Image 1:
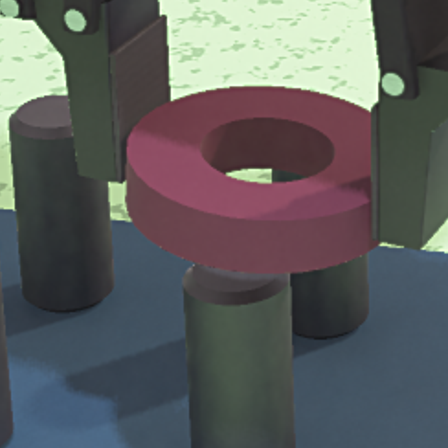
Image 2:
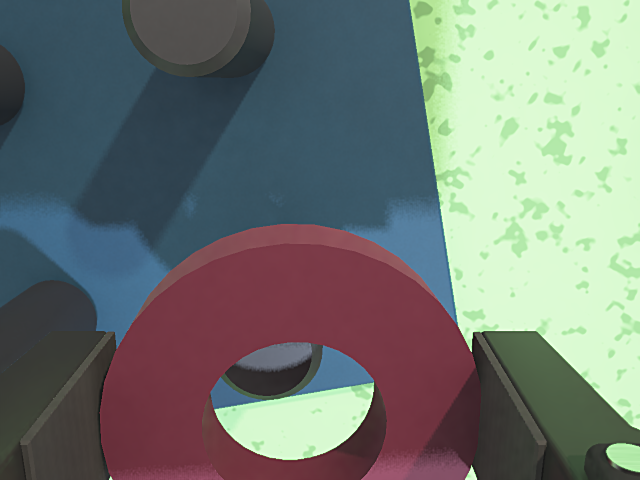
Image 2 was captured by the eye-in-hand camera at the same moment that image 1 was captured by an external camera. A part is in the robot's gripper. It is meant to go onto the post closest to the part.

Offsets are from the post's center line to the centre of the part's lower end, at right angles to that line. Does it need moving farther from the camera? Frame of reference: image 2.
Yes.

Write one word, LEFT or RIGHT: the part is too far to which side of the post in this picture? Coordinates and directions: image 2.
RIGHT

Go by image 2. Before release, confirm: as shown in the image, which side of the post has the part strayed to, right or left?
Right

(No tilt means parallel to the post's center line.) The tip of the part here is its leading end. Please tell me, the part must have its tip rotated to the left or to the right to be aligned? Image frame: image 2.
To the right.
